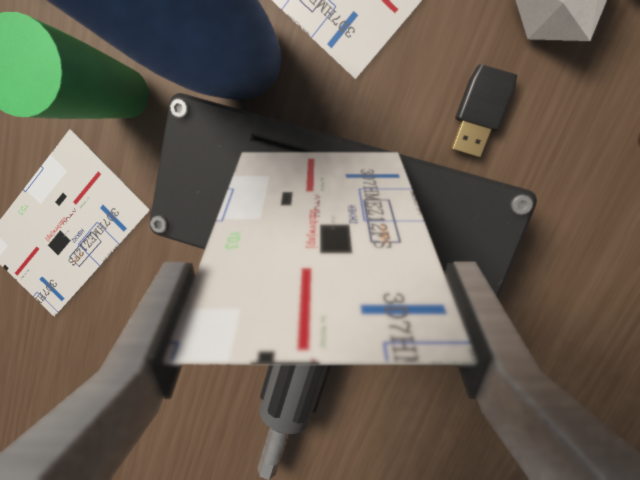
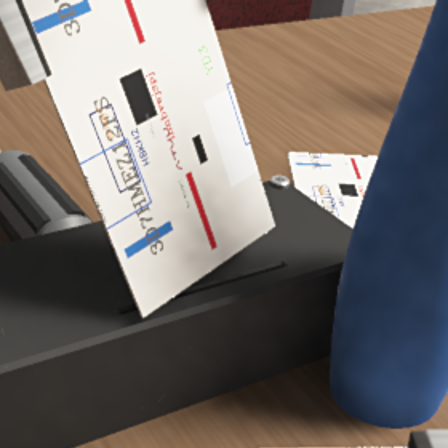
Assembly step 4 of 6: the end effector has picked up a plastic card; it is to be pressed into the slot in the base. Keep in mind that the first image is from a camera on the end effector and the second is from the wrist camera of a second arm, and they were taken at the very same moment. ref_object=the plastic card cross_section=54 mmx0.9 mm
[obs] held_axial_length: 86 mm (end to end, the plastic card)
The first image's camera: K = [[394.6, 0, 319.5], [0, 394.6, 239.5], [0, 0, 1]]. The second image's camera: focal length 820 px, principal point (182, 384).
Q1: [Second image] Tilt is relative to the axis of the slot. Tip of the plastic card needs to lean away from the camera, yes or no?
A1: Yes

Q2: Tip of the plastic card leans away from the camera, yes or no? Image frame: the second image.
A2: No

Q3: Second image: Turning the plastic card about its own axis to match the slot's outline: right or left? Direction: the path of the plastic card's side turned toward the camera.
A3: Left

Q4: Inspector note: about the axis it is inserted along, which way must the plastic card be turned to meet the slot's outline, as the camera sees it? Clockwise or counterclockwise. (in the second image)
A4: clockwise

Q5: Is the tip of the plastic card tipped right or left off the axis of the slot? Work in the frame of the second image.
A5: Right

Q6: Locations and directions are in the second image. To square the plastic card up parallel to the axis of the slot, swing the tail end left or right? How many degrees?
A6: Right, 23.3 deg
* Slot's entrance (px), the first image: (323, 157)
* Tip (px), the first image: (320, 153)
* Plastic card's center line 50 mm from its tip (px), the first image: (320, 239)
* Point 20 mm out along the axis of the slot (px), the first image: (315, 158)
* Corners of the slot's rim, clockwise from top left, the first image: (254, 135), (395, 175), (394, 180), (253, 140)
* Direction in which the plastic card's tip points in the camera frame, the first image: [0.00, -0.60, 0.80]
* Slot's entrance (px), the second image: (205, 286)
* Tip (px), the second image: (212, 269)
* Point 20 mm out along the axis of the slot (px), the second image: (210, 224)
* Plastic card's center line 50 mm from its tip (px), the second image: (148, 92)
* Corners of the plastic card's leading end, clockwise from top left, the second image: (145, 315), (270, 228), (272, 228), (147, 315)
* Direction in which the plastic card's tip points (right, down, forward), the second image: [0.33, 0.83, 0.45]
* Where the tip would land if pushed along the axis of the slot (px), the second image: (210, 288)
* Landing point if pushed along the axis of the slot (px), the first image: (322, 153)

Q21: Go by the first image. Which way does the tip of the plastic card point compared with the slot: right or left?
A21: Left
